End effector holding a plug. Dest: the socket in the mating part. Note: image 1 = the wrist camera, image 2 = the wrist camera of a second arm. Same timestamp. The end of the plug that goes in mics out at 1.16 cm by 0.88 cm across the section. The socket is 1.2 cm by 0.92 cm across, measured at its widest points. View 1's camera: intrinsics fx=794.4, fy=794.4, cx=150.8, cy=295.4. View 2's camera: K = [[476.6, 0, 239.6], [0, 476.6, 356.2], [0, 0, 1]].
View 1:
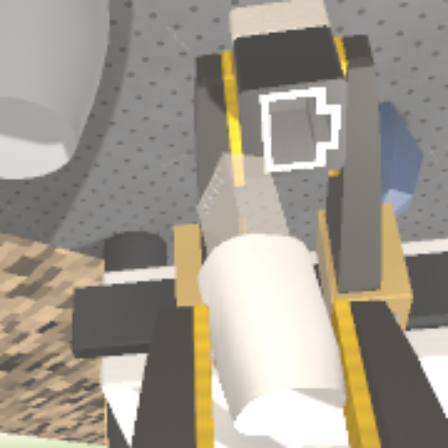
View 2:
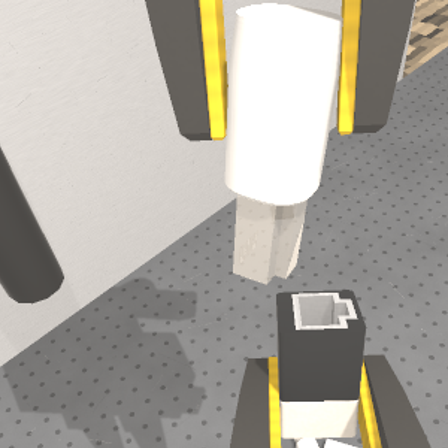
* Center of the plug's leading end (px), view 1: [230, 181]
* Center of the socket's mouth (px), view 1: [293, 131]
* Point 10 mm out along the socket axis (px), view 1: [300, 171]
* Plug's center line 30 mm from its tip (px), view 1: [276, 359]
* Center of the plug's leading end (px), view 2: [263, 263]
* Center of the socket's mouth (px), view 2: [318, 310]
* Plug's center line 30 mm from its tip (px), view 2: [283, 80]
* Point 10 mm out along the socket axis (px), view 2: [319, 261]
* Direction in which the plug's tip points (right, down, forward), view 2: [-0.06, 0.70, 0.71]
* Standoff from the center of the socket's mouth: 10 mm
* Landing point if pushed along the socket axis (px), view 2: [265, 312]
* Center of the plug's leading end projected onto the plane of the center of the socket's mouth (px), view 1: [227, 141]
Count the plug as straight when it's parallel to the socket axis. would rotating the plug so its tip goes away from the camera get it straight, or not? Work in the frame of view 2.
no
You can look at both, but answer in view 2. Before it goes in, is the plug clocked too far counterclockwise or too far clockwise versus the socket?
clockwise
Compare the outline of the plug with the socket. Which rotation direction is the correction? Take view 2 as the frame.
Counterclockwise
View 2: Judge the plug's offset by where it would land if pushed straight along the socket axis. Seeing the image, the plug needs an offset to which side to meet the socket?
The right
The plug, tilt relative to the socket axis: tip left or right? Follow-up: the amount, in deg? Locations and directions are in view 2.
Left, 8 deg
